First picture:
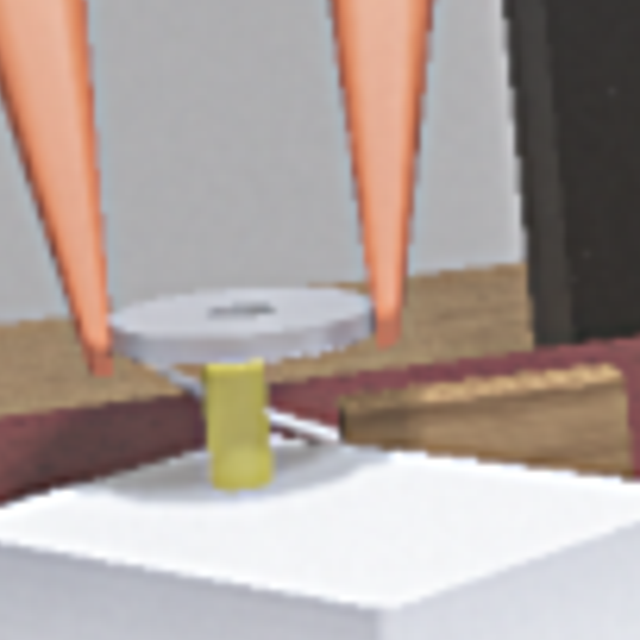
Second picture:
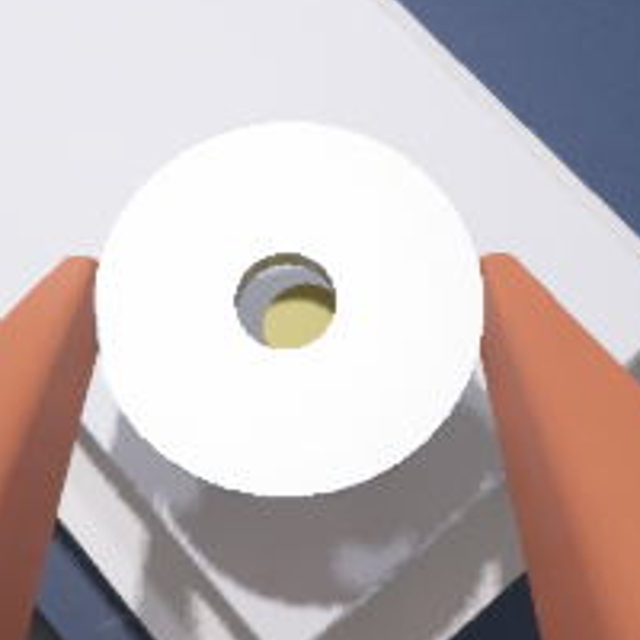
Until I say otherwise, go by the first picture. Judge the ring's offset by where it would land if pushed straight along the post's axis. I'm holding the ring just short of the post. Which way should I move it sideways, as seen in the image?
Left.

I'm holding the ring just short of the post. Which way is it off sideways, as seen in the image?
Right.
